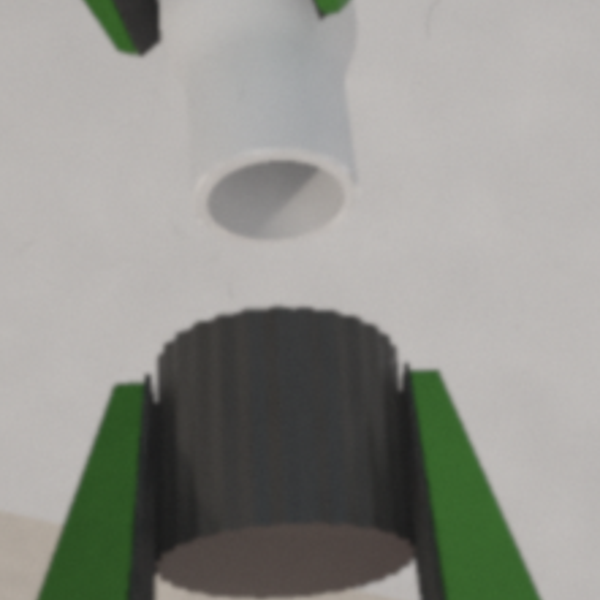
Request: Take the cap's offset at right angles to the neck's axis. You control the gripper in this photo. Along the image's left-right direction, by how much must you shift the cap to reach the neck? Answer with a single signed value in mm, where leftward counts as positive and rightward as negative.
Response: -2 mm

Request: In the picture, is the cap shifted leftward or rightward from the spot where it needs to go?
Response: It's shifted leftward.

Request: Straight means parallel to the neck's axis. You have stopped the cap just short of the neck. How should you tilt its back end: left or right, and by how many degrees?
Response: Right, 2°

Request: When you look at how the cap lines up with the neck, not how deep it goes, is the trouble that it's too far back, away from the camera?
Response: No

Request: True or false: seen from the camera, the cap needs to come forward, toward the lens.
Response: False
